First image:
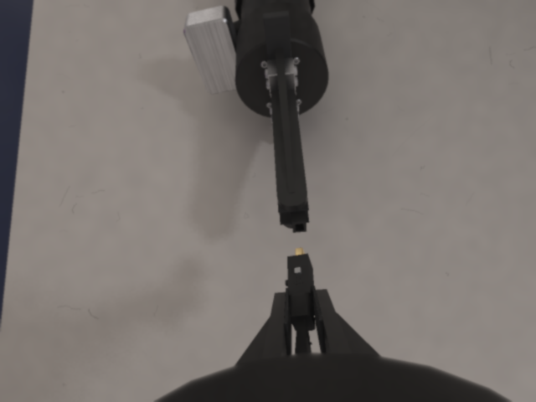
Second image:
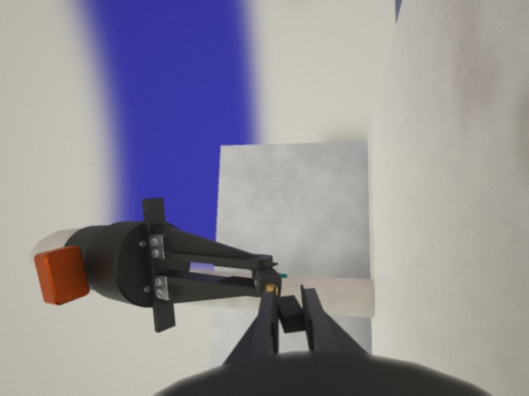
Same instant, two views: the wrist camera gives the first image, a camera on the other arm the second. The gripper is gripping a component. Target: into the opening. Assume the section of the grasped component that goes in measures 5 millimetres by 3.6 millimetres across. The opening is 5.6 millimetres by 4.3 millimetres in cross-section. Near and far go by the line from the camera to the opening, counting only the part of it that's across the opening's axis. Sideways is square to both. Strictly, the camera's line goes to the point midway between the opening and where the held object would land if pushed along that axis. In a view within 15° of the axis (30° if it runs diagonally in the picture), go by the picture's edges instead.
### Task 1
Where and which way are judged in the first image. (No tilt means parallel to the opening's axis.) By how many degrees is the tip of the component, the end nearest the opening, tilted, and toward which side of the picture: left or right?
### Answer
3° to the right
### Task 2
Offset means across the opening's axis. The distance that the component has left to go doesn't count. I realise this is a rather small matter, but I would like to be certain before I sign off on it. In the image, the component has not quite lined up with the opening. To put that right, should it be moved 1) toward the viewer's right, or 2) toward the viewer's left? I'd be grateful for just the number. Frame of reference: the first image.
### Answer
1
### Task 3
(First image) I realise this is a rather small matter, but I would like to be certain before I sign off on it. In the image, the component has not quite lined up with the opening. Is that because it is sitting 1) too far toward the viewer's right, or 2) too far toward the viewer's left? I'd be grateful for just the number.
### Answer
2
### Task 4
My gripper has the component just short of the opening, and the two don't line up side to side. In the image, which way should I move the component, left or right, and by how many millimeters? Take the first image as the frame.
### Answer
Right, 0.9 mm
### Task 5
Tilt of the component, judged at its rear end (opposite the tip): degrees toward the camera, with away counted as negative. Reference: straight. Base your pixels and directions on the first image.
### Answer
3°
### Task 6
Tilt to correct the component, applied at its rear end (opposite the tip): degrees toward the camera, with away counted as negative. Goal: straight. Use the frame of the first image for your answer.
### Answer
-3°
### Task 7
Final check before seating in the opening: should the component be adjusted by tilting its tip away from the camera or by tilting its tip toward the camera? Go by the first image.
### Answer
It should be adjusted by tilting its tip 3° toward the camera.
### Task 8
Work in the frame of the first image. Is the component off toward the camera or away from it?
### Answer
toward
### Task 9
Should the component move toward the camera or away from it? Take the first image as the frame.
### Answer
away
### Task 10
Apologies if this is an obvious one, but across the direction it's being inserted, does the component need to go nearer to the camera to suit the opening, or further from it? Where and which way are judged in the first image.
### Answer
further
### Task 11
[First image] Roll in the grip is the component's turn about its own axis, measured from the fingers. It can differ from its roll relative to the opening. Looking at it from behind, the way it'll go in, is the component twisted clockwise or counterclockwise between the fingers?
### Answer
counterclockwise
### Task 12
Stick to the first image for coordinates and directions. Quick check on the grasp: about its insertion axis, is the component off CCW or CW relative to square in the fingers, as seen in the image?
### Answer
CCW
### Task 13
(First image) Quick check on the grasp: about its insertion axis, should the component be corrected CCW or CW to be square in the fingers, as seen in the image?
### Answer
CW
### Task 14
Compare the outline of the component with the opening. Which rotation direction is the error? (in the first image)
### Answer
Counterclockwise
